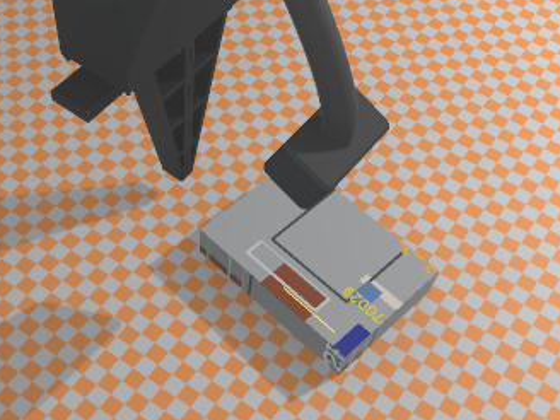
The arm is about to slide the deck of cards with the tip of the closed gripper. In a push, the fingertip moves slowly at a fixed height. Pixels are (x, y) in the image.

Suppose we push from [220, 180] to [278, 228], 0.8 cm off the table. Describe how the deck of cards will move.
It slides along with almost no turn.
